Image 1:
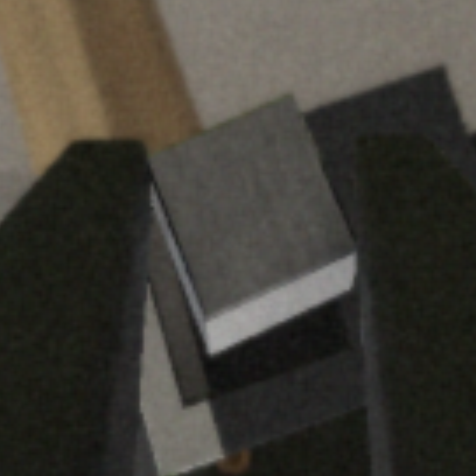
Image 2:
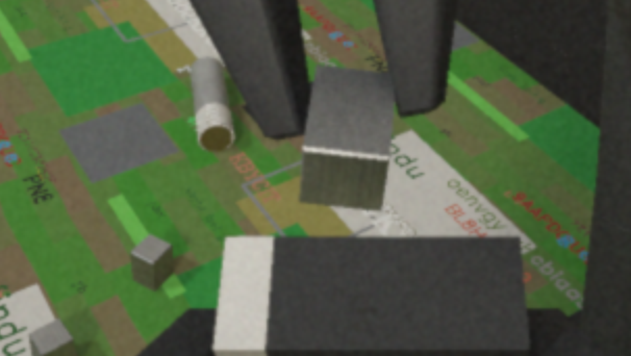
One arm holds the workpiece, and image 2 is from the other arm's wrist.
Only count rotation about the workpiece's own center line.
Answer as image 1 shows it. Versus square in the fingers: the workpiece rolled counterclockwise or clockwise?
counterclockwise
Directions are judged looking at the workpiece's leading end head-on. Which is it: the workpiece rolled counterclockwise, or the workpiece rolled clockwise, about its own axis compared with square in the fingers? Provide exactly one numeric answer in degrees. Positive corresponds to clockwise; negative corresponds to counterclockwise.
23
